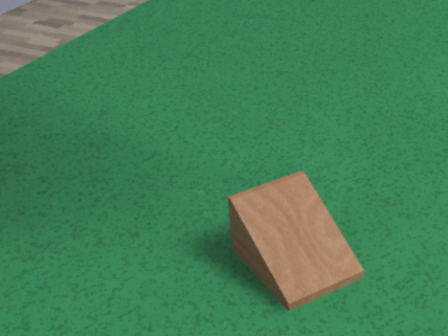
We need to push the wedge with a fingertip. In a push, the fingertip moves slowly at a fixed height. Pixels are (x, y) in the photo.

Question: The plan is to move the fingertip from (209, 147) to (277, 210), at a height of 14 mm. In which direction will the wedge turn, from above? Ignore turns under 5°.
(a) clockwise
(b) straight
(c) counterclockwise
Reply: b
